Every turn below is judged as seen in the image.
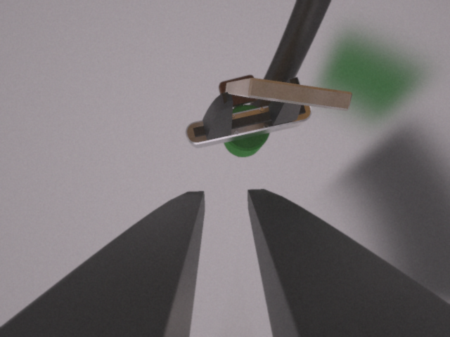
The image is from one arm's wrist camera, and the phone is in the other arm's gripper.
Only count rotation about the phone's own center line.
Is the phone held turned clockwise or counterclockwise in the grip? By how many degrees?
clockwise, 19°

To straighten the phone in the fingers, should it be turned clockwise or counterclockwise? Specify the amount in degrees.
counterclockwise, 19°
